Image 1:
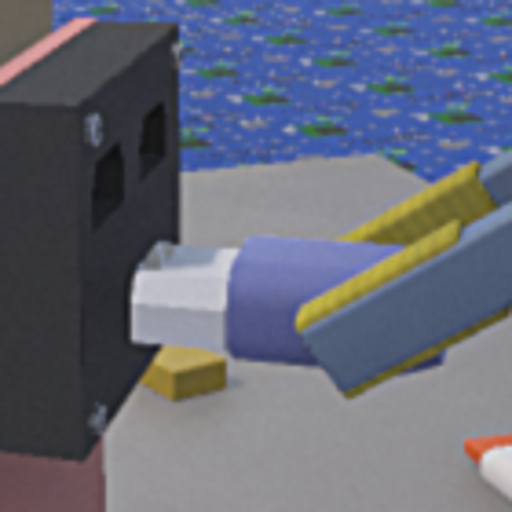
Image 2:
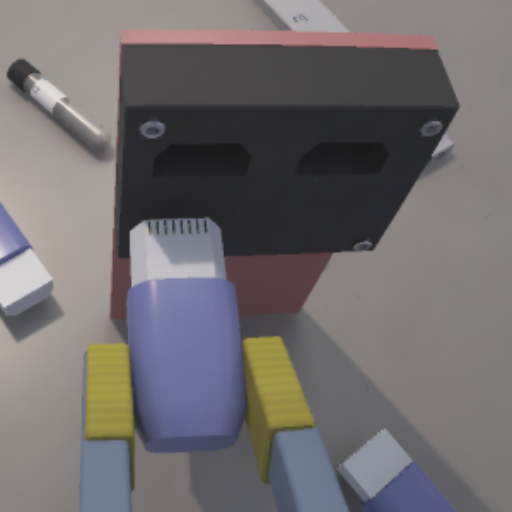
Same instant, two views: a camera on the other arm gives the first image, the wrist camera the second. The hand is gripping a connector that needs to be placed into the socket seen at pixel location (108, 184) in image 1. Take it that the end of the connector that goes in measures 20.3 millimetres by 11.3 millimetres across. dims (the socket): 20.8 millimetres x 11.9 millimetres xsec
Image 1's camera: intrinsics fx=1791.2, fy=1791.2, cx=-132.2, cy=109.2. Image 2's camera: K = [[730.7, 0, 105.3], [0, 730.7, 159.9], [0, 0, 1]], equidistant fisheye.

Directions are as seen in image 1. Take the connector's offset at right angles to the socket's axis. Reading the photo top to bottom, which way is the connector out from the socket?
Toward the bottom
